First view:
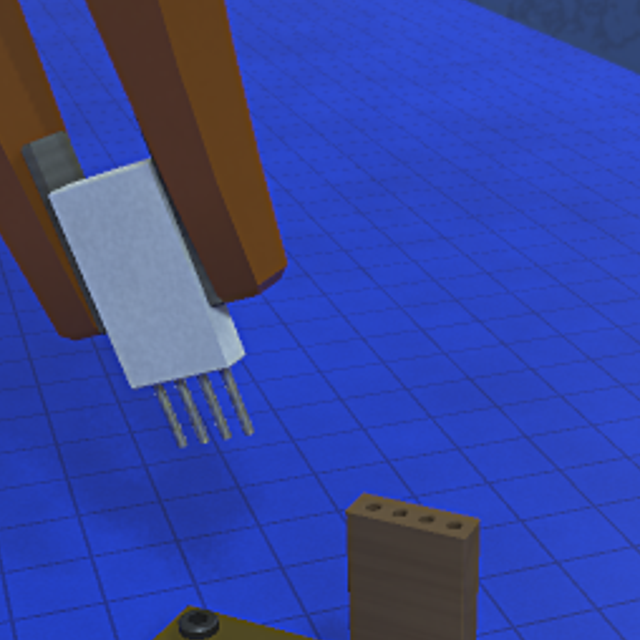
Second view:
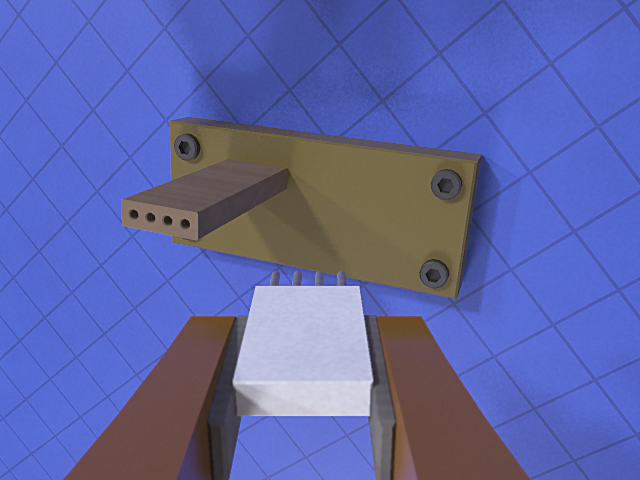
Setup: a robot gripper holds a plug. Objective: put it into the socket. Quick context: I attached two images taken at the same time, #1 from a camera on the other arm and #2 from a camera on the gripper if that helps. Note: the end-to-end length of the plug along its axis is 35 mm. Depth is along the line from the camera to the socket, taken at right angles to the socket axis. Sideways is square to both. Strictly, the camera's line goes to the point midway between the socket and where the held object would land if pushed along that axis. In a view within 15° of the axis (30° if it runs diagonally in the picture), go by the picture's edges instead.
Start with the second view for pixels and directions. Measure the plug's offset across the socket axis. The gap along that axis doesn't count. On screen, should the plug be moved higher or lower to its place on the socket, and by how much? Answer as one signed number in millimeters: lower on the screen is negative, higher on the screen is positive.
+21 mm

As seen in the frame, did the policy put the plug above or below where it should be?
Below

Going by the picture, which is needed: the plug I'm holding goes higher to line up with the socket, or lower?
higher

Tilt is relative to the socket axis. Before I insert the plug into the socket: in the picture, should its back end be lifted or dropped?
Lifted

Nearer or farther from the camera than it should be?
nearer

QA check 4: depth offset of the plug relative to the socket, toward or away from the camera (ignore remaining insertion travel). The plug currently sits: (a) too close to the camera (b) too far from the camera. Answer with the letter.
a

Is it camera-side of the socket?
Yes.

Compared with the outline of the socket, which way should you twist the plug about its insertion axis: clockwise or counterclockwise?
Twist it clockwise.

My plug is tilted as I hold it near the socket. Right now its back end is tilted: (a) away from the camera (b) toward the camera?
b

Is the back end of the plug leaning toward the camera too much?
Yes

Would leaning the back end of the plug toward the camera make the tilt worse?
Yes
